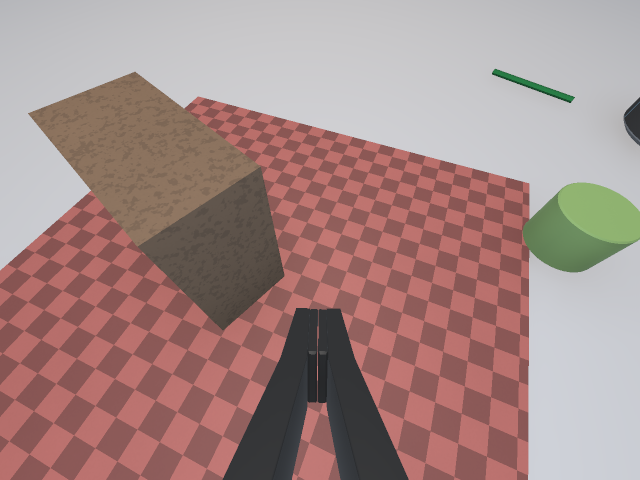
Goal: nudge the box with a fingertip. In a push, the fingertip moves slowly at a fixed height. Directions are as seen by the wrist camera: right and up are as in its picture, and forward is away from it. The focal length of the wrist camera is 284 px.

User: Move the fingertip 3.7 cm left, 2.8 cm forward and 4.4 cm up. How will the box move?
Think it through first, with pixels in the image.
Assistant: The push goes from (318, 331) to (228, 202).
In the image, it goes mostly up.
The center of mass is at (182, 211). Projected to the push's height, it's at (169, 191).
The push's line passes right of the center of mass.
Pushing up, right of the center of mass, turns it counterclockwise.
Answer: It slides, and turns counterclockwise by about 10° (seen from above).
